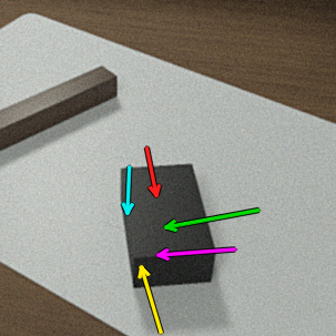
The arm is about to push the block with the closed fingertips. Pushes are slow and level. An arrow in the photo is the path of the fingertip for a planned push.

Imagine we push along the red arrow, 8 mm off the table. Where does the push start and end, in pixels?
From [146, 148] to [156, 195]

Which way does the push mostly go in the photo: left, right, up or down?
down

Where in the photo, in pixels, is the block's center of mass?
[164, 223]

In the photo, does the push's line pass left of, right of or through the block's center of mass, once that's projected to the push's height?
Through it

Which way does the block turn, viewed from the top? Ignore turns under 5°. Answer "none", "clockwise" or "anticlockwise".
none
